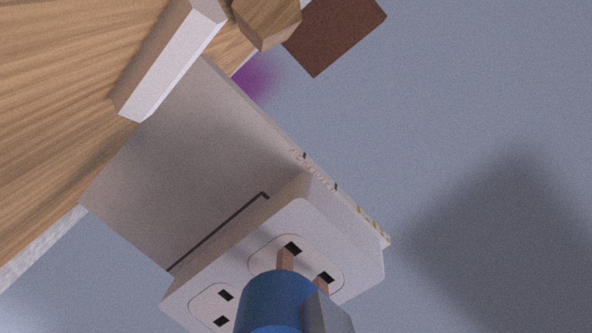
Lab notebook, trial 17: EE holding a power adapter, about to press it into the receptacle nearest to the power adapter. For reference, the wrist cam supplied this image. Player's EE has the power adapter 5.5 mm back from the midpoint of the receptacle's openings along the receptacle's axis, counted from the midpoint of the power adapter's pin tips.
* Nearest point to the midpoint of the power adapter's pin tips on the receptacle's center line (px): [293, 281]
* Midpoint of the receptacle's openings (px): [295, 273]
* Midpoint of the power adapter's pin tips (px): [288, 279]
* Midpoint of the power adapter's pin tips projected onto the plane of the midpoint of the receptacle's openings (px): [290, 271]
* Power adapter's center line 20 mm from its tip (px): [287, 311]
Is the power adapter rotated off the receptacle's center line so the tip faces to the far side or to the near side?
Far side
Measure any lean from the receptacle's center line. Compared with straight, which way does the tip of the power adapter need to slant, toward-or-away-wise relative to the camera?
Toward the camera
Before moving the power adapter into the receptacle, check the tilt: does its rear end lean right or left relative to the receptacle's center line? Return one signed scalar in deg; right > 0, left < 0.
7
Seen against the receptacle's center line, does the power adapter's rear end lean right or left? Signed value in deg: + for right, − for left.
7
